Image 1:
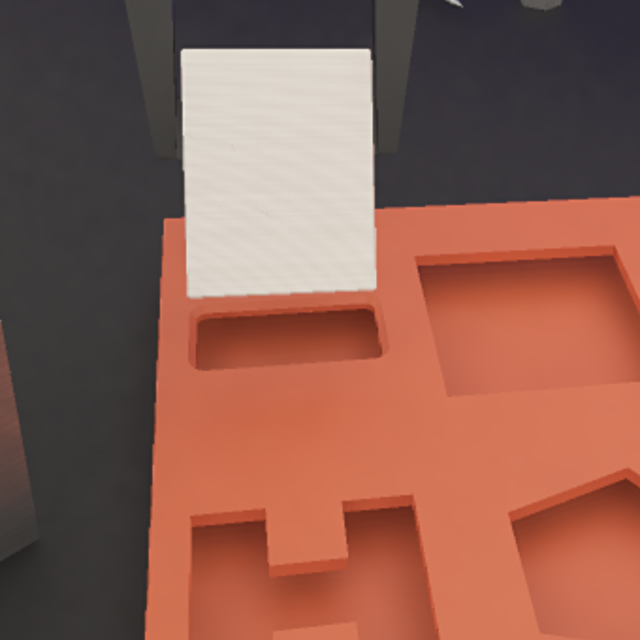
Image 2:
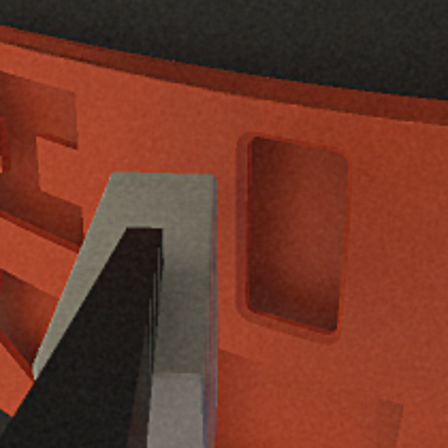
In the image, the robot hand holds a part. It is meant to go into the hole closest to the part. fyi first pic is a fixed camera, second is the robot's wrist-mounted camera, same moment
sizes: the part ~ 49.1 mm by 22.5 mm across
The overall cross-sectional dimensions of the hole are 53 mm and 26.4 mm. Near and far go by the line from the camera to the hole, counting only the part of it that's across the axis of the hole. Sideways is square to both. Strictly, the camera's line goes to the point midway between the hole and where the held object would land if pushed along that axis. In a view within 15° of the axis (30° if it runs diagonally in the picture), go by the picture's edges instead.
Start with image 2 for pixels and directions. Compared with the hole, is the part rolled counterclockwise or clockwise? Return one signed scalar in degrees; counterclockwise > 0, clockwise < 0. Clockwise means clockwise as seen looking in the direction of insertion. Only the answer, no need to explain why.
0
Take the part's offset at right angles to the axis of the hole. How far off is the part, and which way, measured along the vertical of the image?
13.7 mm toward the top
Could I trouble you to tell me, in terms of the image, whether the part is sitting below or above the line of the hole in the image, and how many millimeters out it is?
Above, 13.7 mm
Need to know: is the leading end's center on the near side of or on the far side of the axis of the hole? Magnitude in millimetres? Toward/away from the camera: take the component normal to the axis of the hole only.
9.0 mm to the far side
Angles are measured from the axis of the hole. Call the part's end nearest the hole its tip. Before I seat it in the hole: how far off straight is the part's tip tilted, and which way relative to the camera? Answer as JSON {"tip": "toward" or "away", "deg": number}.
{"tip": "away", "deg": 21}
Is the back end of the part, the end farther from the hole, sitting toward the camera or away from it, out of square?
Toward the camera
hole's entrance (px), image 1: (288, 330)
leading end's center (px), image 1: (282, 290)
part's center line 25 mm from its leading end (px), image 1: (279, 198)
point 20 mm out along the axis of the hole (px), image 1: (287, 276)
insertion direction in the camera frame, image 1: [-0.08, 0.84, 0.54]
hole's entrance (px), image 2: (289, 244)
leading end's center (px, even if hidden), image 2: (167, 267)
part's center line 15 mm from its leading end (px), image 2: (160, 305)
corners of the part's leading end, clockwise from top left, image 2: (113, 172), (214, 175), (216, 348), (126, 344)
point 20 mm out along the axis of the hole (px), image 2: (247, 281)
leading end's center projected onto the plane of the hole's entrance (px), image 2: (232, 221)
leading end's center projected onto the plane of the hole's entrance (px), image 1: (283, 367)
